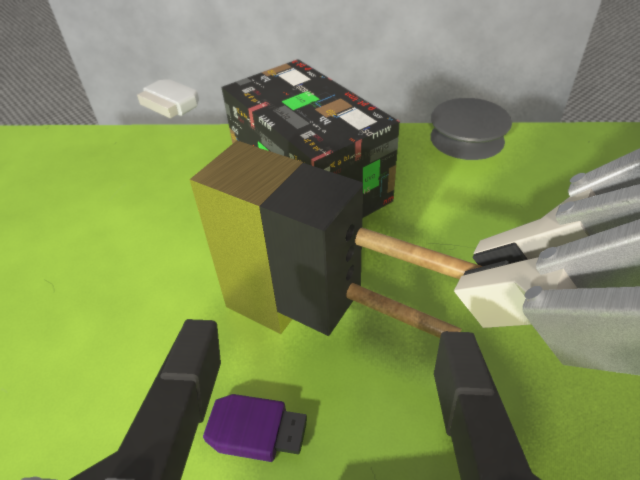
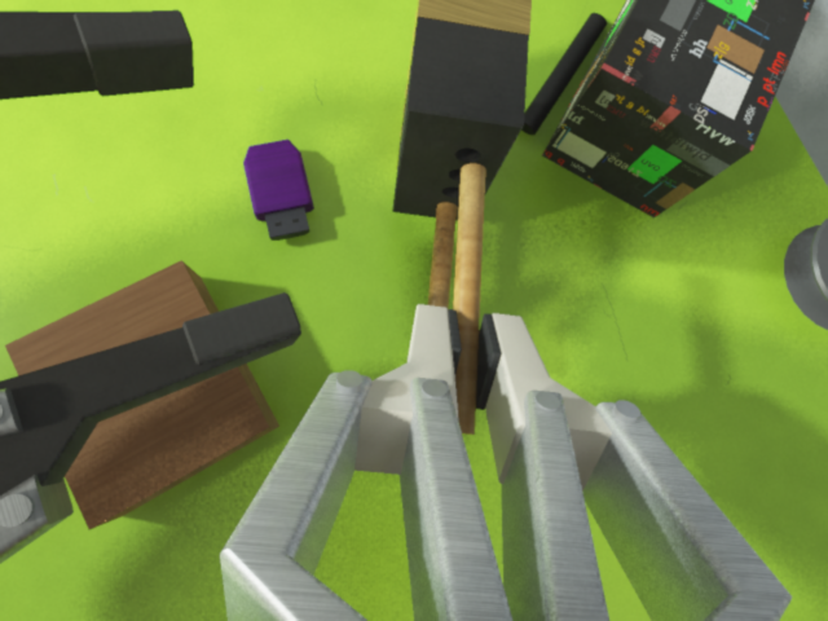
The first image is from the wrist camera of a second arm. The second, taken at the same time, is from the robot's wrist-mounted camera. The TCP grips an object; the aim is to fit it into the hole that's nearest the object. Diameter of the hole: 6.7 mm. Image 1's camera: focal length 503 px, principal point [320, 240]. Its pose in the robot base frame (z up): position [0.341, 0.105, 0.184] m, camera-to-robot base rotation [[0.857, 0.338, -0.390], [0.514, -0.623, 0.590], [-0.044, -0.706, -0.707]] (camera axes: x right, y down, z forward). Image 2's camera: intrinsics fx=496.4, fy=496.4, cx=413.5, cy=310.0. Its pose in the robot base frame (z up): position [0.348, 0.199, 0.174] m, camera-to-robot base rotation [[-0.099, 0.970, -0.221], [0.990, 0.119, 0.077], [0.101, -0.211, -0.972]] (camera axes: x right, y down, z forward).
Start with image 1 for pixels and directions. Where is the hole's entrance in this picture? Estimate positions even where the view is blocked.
[350, 232]
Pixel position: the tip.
[359, 236]
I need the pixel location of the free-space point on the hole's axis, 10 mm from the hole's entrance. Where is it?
[375, 242]
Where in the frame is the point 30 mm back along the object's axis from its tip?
[439, 262]
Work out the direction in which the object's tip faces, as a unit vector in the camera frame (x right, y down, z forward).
[-0.87, -0.30, 0.40]
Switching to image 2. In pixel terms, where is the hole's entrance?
[467, 155]
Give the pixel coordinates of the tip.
[473, 170]
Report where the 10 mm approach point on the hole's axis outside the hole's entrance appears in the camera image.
[464, 190]
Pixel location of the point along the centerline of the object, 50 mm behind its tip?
[464, 358]
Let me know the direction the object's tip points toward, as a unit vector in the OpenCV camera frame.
[0.07, -0.96, 0.25]
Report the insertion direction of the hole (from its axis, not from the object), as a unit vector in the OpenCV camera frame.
[0.10, -0.97, 0.22]
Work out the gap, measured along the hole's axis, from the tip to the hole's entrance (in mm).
2.6 mm
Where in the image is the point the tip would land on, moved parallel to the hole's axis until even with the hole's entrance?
[474, 161]
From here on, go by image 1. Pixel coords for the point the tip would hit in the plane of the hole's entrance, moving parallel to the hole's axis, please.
[353, 233]
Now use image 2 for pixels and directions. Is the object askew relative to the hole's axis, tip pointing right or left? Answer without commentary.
left
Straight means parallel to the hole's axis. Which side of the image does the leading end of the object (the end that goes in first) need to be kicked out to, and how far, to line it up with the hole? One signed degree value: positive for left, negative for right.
-2°
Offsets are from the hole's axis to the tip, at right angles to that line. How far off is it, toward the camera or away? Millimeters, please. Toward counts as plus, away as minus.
-2.8 mm
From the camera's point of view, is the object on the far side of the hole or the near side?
The far side
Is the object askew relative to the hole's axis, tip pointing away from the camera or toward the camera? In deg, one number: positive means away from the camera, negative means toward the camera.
2
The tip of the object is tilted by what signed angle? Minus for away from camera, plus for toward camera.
-2°
